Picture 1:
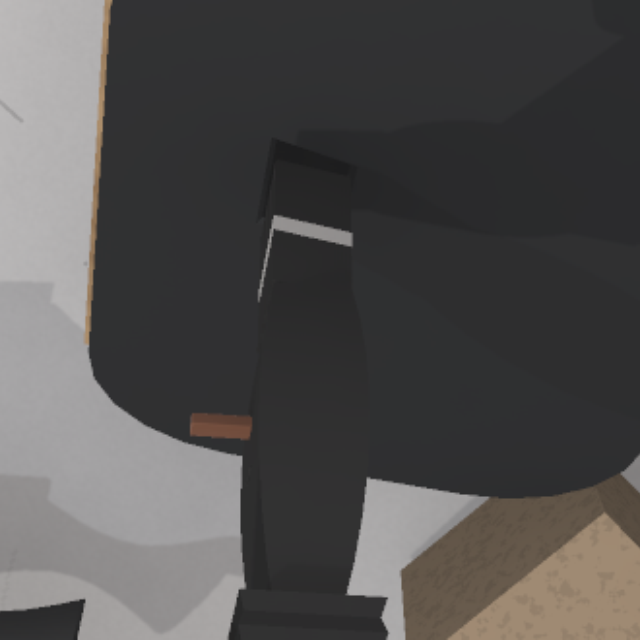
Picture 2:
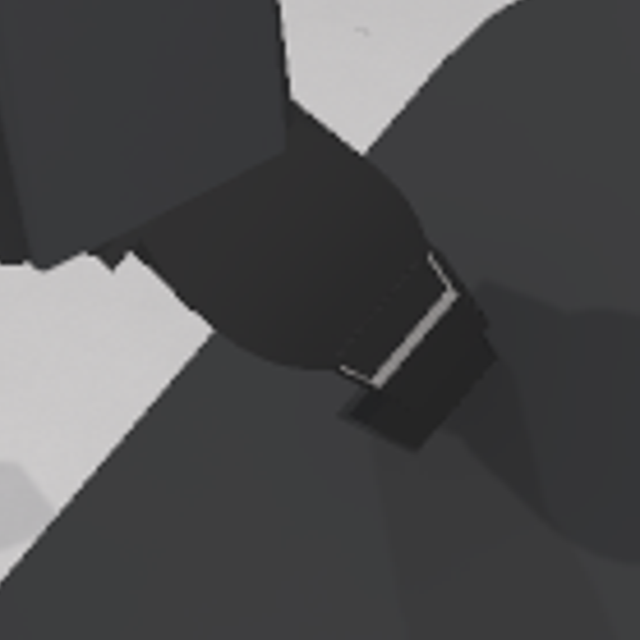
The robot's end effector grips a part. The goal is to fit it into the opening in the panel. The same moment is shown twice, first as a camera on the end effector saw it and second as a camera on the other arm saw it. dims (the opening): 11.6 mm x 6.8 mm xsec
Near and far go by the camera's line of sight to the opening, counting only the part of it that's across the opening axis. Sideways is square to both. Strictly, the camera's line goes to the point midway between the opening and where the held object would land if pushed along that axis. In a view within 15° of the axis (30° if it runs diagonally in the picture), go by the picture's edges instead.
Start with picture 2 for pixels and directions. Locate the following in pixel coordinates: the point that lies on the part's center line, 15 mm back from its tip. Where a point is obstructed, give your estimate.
[326, 267]

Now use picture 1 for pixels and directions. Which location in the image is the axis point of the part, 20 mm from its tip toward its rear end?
[303, 407]

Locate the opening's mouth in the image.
[306, 189]

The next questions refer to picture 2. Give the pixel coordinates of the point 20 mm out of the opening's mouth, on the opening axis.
[271, 260]

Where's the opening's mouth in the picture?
[424, 377]

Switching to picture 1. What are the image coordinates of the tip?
[306, 199]

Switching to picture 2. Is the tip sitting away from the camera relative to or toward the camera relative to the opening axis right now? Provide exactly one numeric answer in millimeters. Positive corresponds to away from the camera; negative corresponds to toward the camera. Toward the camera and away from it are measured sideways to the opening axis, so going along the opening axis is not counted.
-0.1

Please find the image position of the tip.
[424, 342]

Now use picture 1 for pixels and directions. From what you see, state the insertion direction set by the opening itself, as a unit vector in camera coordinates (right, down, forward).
[0.12, -0.75, 0.66]

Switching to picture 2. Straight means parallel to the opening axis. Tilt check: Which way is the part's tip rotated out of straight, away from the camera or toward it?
The tip is rotated 7° away from the camera.

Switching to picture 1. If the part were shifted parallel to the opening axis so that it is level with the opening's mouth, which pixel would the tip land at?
[309, 176]

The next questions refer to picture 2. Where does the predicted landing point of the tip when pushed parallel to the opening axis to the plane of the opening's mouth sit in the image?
[441, 356]
